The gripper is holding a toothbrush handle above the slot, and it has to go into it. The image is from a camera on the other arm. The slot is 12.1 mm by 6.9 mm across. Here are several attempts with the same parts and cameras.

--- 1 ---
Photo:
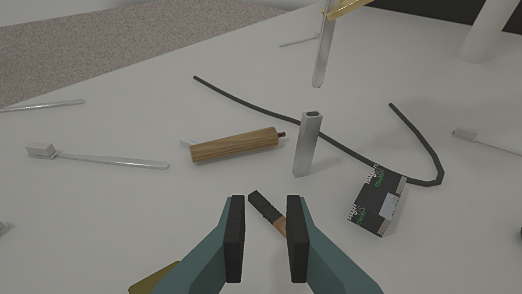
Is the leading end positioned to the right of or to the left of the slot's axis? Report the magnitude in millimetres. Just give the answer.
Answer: left, 1.7 mm

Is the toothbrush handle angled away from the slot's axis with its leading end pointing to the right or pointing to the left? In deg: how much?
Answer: right, 1°

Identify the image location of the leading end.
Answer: x=316, y=87

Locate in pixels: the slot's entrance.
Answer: x=312, y=113

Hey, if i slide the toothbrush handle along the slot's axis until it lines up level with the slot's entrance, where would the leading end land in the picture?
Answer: x=310, y=113

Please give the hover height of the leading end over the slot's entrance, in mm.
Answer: 24.7 mm

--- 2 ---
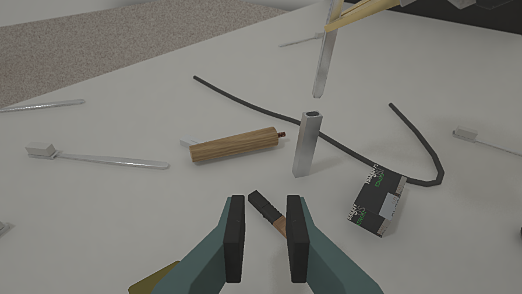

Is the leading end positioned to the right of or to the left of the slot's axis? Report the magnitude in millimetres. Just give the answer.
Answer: right, 0.3 mm

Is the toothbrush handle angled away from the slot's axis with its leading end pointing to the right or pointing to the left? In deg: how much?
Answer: 0°

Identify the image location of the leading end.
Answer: x=316, y=97

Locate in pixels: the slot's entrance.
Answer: x=312, y=113

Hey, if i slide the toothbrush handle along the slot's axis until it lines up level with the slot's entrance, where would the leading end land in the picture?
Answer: x=312, y=115

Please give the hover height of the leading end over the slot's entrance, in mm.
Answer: 17.1 mm

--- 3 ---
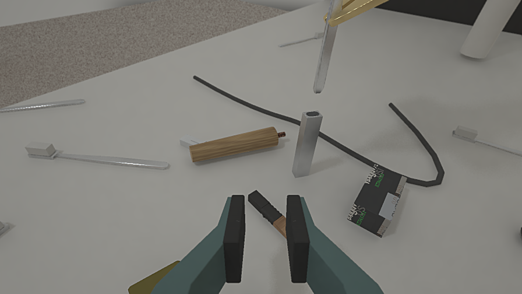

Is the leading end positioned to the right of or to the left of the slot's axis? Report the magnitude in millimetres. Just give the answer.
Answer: 0.0 mm

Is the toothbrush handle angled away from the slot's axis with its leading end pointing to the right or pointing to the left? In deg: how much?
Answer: 0°

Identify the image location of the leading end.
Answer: x=317, y=92

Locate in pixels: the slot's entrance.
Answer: x=312, y=113

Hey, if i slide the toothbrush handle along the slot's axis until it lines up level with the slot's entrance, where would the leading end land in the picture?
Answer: x=312, y=113

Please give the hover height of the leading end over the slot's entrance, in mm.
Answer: 20.4 mm

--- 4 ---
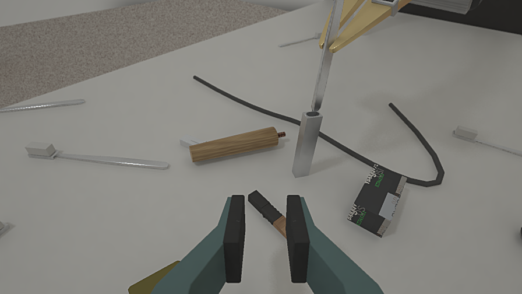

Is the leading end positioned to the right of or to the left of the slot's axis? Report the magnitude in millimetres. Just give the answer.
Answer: right, 1.5 mm

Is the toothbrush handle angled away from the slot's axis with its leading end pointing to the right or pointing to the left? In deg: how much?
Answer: 0°

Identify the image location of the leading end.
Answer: x=315, y=110

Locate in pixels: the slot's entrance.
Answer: x=312, y=113

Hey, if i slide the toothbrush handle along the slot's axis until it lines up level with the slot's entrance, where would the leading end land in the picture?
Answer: x=314, y=113

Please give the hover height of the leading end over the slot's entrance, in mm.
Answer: 3.2 mm
